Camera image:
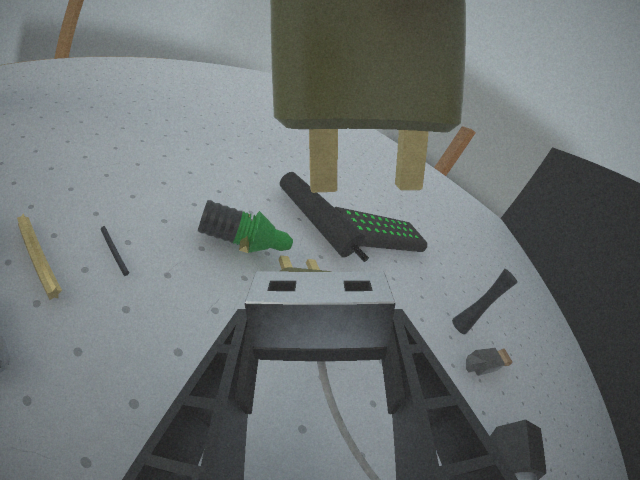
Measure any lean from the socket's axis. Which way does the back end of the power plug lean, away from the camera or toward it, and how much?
Toward the camera, 5.2 degrees.
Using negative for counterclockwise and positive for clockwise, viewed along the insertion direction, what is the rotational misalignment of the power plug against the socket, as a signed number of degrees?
-4.9°
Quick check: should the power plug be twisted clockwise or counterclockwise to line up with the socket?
clockwise
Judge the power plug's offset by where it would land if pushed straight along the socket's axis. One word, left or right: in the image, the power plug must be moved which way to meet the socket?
left
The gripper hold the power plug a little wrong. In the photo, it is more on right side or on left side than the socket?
Right side
